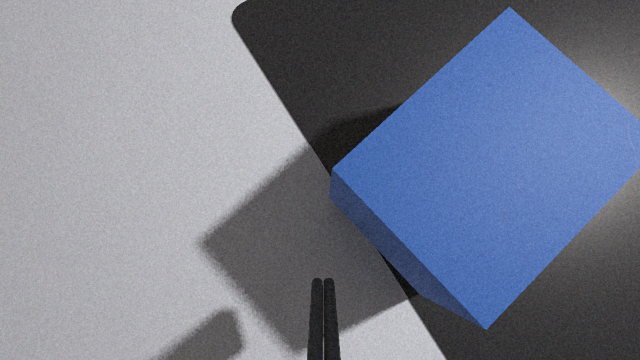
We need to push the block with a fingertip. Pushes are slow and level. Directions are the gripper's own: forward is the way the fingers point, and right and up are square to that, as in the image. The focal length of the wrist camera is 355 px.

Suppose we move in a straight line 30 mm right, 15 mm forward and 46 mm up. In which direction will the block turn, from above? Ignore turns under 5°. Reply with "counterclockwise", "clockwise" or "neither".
clockwise

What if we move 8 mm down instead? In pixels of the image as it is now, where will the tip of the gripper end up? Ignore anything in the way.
[323, 329]

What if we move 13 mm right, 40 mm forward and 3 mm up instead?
[353, 250]

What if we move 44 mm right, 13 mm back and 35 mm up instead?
[492, 198]

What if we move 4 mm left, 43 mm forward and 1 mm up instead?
[313, 252]
